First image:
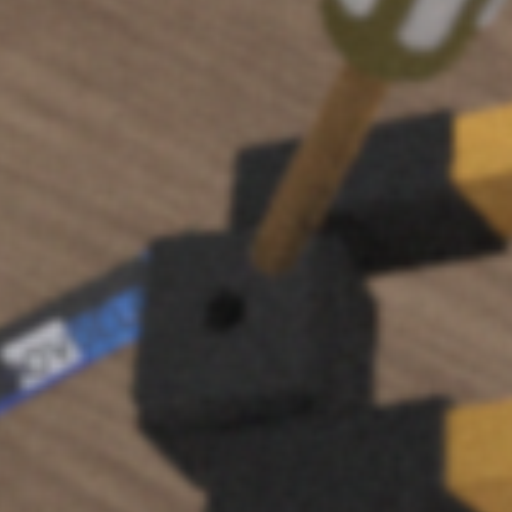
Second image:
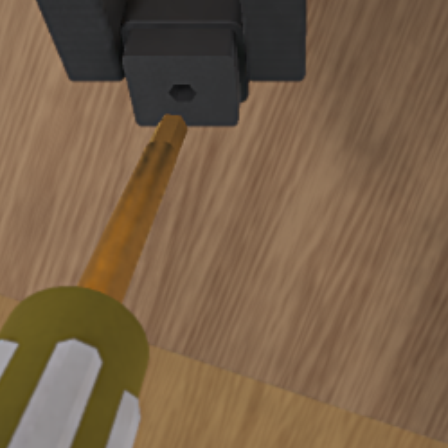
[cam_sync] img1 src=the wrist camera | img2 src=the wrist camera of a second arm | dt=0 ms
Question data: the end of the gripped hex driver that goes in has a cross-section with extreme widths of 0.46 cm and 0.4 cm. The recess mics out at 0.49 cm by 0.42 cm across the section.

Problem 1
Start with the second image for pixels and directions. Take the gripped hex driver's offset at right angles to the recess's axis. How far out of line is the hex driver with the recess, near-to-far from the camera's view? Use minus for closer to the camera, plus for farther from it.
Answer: -9.2 mm
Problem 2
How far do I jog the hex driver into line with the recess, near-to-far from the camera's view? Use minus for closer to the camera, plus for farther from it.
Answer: +9.2 mm
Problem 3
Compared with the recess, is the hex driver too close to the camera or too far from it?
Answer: Too close
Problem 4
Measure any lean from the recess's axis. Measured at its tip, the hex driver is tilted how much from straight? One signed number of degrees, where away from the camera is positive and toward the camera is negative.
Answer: +25.5°
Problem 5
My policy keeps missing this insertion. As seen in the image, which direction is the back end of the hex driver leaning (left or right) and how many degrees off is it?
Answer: Left, 6.1 degrees
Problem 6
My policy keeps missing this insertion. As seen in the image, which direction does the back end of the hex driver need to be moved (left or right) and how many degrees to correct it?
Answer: Right, 6.1 degrees
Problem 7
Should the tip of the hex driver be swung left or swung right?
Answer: It should be swung left.
